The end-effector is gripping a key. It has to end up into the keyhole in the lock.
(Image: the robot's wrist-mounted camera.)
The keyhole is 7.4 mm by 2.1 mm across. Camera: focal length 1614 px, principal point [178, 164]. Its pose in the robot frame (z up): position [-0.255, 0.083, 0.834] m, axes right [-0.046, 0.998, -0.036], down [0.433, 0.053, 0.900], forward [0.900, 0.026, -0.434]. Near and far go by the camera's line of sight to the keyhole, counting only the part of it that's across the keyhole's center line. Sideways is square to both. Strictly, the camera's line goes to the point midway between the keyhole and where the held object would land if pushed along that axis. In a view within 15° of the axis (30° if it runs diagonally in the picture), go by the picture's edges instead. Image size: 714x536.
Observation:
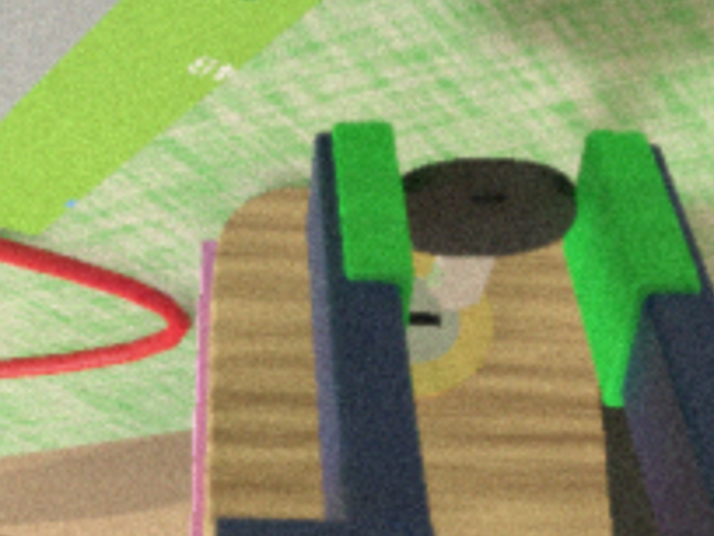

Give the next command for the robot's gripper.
Swing the key's back end 2 degrees right, pivoting on its tip. Shift the key 3 mm left and 4 mm away from the camera. Then guide it straight in.
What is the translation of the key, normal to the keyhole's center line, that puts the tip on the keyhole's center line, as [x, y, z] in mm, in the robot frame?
[0.1, -1.6, -4.7]
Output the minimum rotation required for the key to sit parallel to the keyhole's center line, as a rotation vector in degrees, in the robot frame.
[0, 0, -2]
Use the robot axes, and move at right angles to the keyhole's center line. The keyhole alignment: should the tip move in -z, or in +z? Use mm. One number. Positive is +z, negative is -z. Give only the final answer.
-5
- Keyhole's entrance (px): [414, 318]
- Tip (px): [448, 303]
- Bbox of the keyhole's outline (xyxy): [389, 311, 440, 326]
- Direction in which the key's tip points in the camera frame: [0.03, 0.44, 0.90]
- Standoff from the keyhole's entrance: 19 mm
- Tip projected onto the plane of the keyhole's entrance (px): [426, 350]
